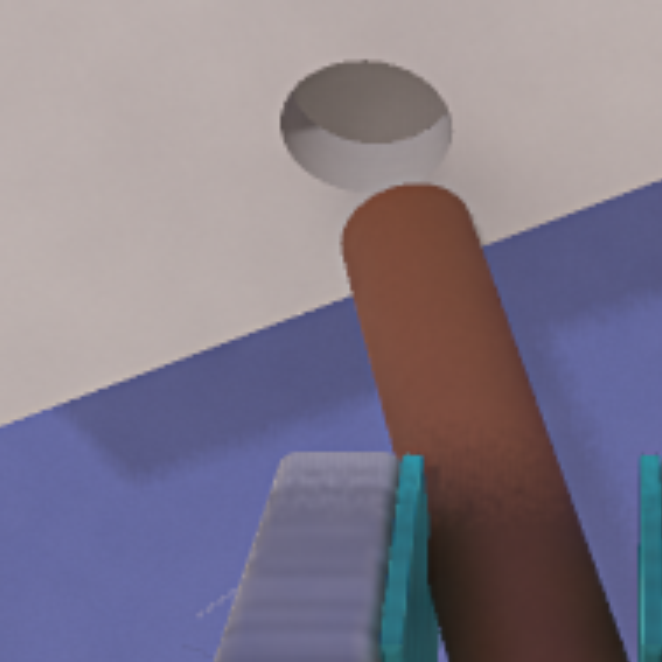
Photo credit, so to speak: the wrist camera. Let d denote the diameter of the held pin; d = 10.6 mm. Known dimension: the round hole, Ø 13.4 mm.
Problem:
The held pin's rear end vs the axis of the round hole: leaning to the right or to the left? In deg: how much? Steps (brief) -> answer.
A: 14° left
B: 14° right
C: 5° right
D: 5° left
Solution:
Tip at (405, 231)
30 mm back along its center line: (493, 518)
If it were straight, that would be at (379, 539)
The difference has a component of 111.7 px to the right
At about 15.09 px/mm, that's 111.7 / 15.09 = 7.4 mm
Its rear end leans asin(7.4 / 30) = 14° that way, so its tip points to the left
Answer: B

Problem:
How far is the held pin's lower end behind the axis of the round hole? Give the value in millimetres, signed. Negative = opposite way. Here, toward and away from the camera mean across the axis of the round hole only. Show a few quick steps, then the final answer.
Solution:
Tip at (405, 231), round hole at (366, 128)
Gap along the axis ≈ 3.0 mm
Pushed straight in, it lands at (407, 206)
Its miss has a component of 73.9 px away from the viewer
Scale that way ≈ 9.54 px/mm
Offset = 73.9 / 9.54 = 7.7 mm
Answer: 7.7

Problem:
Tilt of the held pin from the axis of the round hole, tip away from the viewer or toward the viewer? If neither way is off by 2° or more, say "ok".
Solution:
Away

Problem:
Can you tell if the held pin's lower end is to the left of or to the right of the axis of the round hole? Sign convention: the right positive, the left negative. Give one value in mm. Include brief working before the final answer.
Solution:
Tip at (405, 231), round hole at (366, 128)
Gap along the axis ≈ 3.0 mm
Pushed straight in, it lands at (407, 206)
Its miss has a component of 48.5 px to the right
Scale that way ≈ 12.65 px/mm
Offset = 48.5 / 12.65 = 3.8 mm
Answer: 3.8

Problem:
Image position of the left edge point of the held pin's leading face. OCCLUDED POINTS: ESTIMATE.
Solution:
(346, 235)

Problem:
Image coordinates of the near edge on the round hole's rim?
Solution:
(372, 60)

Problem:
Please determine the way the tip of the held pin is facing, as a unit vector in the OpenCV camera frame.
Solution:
[-0.29, -0.56, 0.78]

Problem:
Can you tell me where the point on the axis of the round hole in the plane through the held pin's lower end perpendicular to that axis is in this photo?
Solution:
(363, 153)
